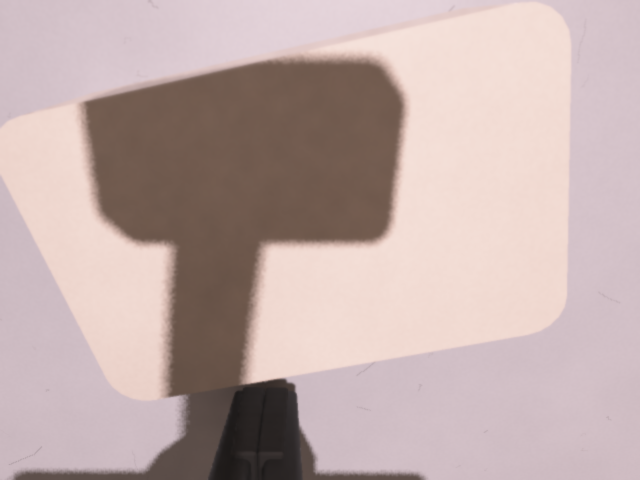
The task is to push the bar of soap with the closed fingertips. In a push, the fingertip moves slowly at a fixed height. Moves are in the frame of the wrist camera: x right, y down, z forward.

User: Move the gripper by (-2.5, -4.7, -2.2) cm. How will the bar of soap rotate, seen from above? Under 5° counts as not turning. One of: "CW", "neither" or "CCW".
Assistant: CW

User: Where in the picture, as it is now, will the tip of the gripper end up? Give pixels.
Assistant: (132, 223)

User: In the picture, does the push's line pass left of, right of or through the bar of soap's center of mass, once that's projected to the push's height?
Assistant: Left of it
